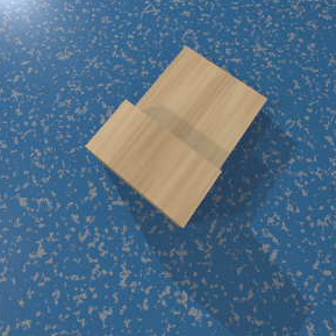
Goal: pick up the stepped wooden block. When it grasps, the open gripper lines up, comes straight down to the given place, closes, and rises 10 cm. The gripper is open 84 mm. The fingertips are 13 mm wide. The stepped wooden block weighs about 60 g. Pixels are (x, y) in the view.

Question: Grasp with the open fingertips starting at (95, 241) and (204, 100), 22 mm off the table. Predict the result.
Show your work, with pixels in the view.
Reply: Way in: clear.
The fingers overlap it by 14 mm from their tips.
Width at the pads: 28 mm
Once gripped, the pads press on it head-on.
Weight: about 60 g
Center of mass: (173, 139), 18 mm horizontally from the middle of where it's gripped
The pads can hold that.
Answer: It's held firmly, and lifts cleanly.
